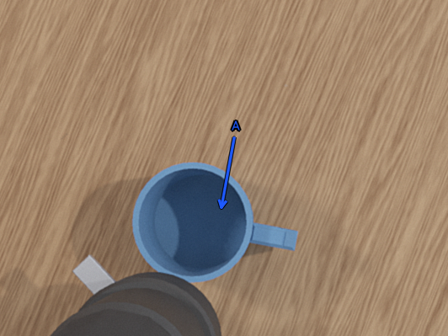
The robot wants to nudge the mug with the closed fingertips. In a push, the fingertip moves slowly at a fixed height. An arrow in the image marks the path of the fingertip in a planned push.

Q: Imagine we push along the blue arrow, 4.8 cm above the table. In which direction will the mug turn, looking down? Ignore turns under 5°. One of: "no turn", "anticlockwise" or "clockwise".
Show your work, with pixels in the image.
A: The push goes from (234, 137) to (221, 207).
In the image, it goes mostly down.
The center of mass is at (207, 223).
The push's line passes right of the center of mass.
Pushing down, right of the center of mass, turns it clockwise.
Answer: clockwise
